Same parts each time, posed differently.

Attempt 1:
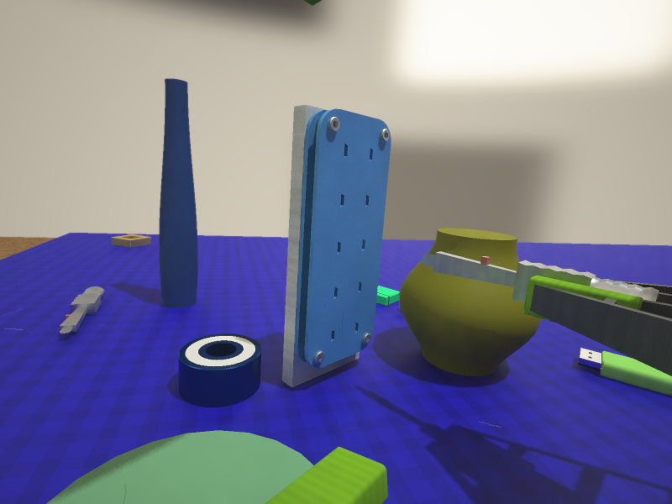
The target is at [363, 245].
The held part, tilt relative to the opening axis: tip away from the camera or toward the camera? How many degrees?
0 degrees
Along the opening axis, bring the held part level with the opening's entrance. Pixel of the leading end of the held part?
[363, 245]

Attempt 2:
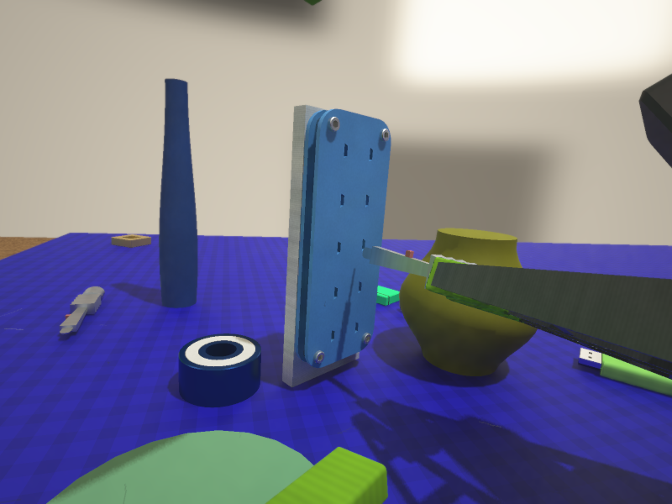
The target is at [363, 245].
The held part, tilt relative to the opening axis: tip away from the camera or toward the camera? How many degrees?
4 degrees away
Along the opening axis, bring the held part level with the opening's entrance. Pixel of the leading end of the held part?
[357, 250]

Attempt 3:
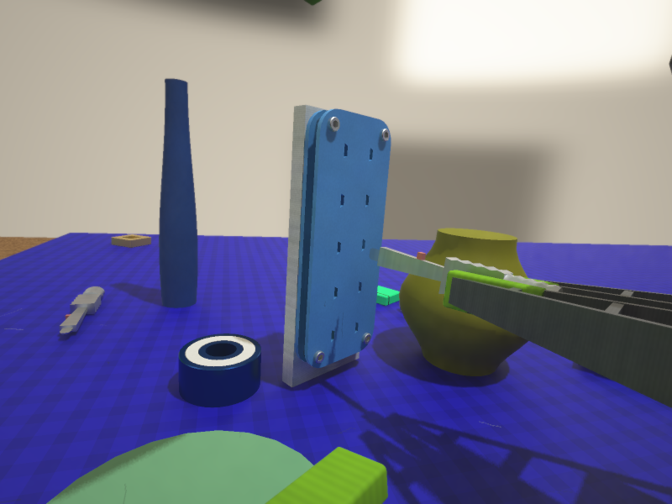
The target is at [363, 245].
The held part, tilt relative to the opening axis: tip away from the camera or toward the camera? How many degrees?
3 degrees away
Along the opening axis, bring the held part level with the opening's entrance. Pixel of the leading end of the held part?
[349, 248]

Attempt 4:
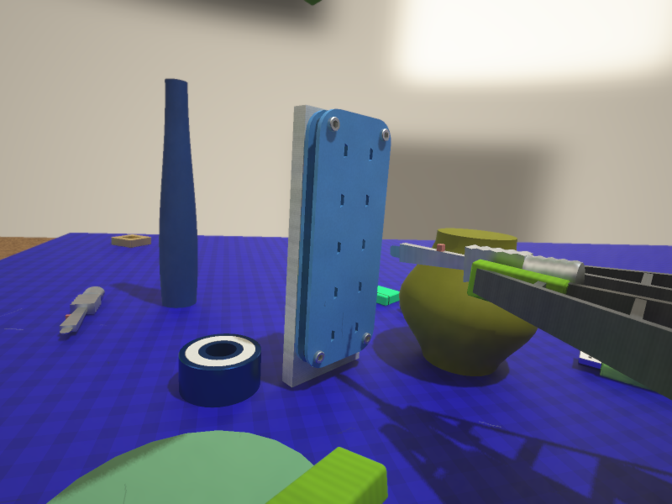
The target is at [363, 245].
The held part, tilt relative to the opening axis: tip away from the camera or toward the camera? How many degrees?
5 degrees away
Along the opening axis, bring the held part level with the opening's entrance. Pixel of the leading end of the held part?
[365, 244]

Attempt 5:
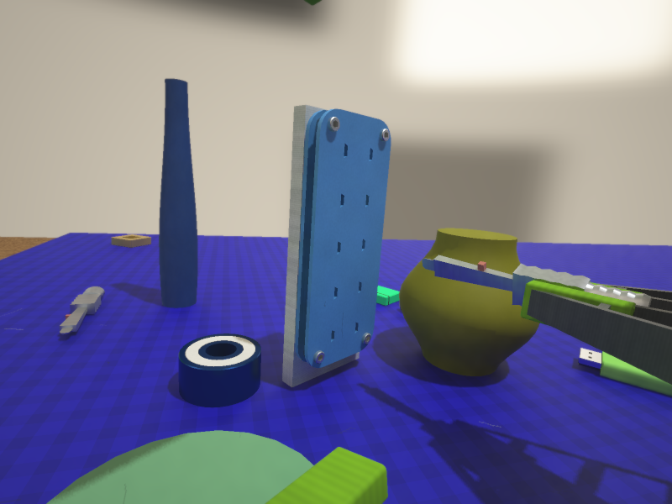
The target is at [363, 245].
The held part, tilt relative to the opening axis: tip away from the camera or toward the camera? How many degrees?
0 degrees
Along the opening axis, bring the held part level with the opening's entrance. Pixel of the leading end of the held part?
[367, 249]

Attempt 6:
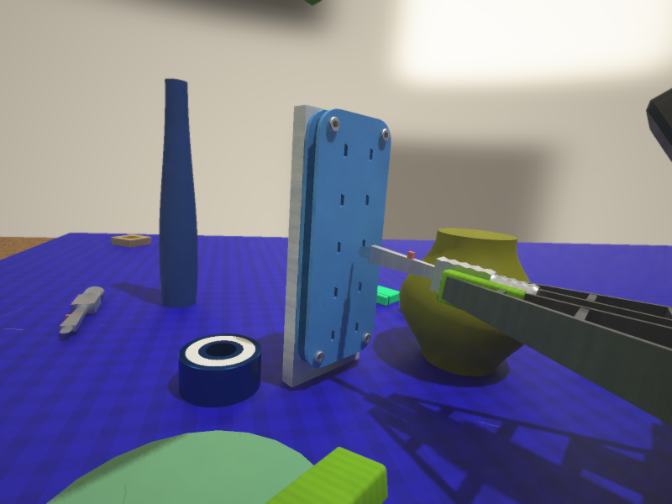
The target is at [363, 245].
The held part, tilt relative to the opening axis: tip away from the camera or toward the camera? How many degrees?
7 degrees toward
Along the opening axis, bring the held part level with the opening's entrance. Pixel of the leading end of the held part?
[355, 249]

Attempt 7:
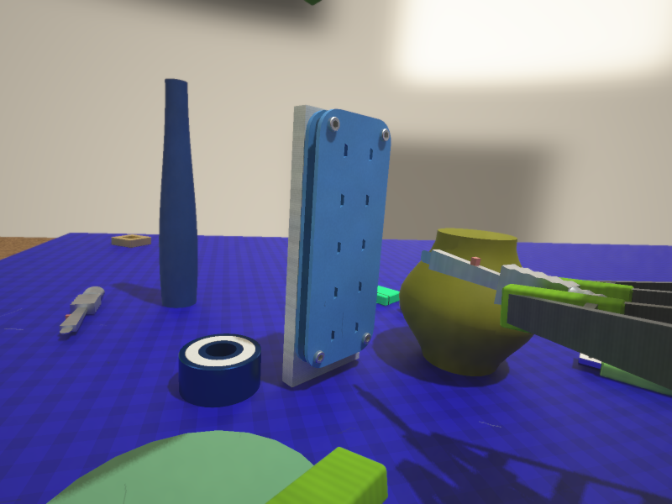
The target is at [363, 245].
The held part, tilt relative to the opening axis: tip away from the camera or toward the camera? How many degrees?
12 degrees away
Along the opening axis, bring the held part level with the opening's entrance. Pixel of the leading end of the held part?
[364, 242]

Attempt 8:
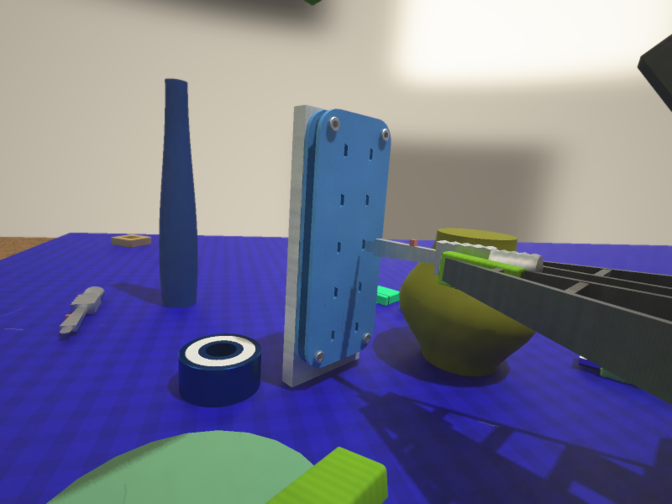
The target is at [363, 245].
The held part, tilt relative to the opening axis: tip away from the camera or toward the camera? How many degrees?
1 degree away
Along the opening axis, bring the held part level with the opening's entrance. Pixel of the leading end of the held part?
[361, 244]
